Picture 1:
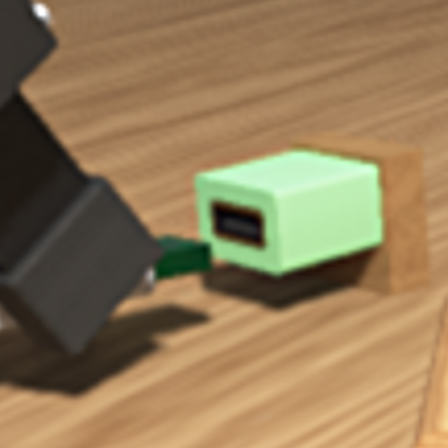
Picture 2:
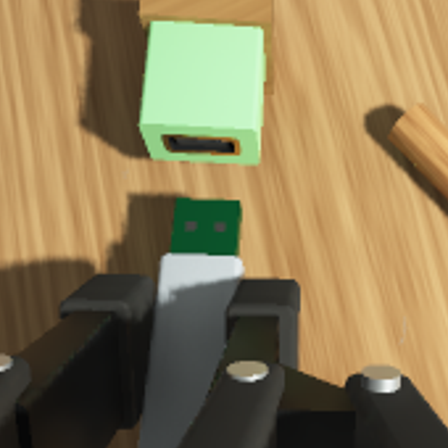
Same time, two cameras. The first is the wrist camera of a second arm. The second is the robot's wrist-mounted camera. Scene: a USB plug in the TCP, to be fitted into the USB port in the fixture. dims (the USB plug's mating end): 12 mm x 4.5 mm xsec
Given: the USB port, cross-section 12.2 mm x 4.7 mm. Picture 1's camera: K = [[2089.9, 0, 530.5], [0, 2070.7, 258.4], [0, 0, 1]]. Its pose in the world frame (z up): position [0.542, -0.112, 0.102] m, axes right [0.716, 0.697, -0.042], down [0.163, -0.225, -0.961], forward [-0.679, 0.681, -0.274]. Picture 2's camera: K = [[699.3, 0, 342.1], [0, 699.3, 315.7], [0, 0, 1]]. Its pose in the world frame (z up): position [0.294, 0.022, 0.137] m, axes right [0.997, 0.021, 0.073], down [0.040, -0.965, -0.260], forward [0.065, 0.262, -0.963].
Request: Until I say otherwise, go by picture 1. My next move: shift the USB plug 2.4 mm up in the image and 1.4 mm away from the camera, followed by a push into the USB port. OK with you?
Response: No. Tilt the USB plug's rear end 3° down in the image, pivoting on its tip. Turn it 3° clockwise, as seen from its rear end. Then make that move, and guide it straight in.
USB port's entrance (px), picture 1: (237, 224)
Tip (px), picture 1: (191, 251)
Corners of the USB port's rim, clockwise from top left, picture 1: (213, 204), (260, 215), (262, 243), (216, 232)
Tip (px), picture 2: (209, 203)
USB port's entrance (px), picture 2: (201, 145)
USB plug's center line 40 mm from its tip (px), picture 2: (189, 415)
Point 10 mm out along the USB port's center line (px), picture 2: (198, 193)
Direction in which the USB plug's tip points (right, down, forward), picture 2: [0.03, -0.95, 0.31]
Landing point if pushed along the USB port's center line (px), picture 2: (213, 150)
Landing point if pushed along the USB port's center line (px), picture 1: (246, 236)
